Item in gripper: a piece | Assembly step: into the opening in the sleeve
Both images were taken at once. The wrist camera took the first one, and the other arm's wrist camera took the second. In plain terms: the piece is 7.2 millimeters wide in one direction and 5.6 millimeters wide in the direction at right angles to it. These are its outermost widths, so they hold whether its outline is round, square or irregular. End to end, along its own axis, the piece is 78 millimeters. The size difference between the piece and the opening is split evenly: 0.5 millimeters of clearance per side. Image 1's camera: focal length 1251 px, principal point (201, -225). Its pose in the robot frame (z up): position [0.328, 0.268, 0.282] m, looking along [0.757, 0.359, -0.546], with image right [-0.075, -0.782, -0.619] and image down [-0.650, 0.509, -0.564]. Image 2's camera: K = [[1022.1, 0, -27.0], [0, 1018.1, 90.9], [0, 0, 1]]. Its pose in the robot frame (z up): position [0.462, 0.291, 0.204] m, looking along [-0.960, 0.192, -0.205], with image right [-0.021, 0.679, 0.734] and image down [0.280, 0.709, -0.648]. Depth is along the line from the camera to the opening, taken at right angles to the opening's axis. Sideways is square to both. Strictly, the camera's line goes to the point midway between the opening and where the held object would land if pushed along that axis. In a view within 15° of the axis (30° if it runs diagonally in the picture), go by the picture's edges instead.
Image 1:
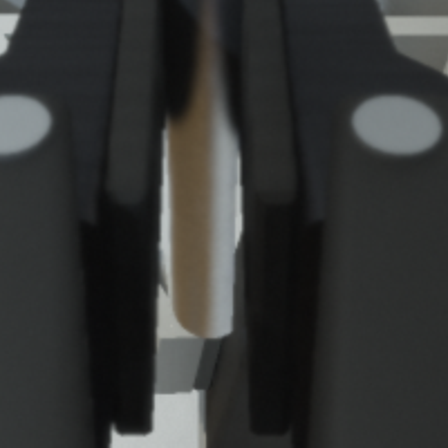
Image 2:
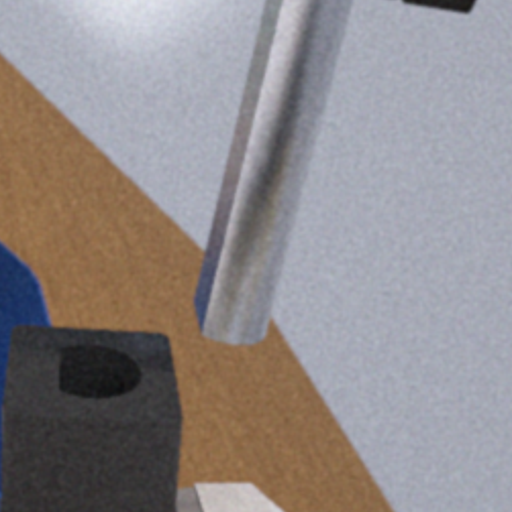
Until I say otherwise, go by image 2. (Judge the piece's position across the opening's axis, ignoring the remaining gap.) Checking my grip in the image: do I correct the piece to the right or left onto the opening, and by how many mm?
Left, 10.3 mm
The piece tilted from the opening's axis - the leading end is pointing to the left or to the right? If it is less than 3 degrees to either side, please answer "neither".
Left
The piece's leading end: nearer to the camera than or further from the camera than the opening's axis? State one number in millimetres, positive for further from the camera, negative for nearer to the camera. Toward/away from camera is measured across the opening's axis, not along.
4.7
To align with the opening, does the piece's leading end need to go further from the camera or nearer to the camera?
Nearer
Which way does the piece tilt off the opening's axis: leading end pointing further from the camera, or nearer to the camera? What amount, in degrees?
Nearer, 2 degrees
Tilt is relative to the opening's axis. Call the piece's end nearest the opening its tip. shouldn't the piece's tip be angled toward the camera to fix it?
no
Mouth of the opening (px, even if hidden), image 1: (311, 289)
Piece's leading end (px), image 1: (209, 300)
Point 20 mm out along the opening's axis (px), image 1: (356, 176)
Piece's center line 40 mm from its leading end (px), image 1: (211, 37)
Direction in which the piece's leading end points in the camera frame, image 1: [0.00, 0.76, 0.65]
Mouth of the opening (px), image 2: (90, 370)
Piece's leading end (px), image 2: (221, 321)
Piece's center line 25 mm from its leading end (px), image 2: (294, 32)
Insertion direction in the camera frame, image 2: [-0.01, 0.96, 0.28]
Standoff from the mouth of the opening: 3.1 mm
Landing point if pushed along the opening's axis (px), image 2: (218, 355)
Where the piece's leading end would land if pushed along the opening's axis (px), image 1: (204, 316)
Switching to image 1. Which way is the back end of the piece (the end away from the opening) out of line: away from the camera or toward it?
Toward it
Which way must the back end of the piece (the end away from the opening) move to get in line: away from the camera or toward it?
Away from the camera
